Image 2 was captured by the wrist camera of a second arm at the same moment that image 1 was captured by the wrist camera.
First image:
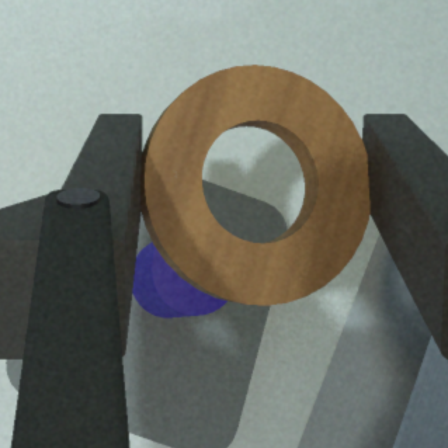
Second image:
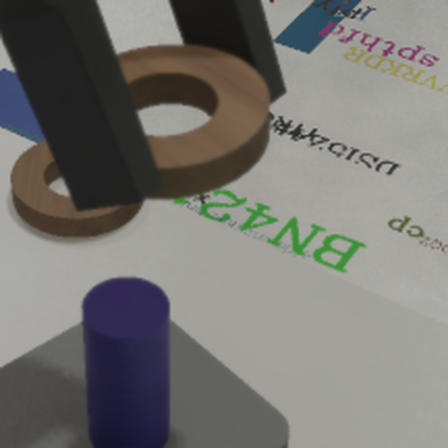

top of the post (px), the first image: [196, 268]
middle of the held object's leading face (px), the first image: [249, 184]
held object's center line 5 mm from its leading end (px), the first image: [258, 181]
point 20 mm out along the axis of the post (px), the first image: [217, 260]
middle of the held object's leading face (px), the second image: [167, 135]
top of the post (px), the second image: [125, 306]
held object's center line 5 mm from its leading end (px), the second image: [165, 110]
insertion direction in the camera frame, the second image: [-0.01, 0.70, 0.71]
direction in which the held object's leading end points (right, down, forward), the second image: [0.05, 0.70, 0.71]
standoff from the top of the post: 43.4 mm
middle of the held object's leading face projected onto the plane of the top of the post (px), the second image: [167, 326]
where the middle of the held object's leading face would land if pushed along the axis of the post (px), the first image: [196, 217]
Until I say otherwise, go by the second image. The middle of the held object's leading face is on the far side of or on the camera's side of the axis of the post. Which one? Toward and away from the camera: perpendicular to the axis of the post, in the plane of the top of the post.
camera's side
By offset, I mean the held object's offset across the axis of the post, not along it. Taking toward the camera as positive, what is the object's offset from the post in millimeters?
5.2 mm
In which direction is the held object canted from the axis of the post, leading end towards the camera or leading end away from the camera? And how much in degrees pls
towards, 0.4 degrees
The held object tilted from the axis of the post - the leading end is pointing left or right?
right
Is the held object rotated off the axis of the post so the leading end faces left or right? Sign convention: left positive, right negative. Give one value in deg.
-3.4
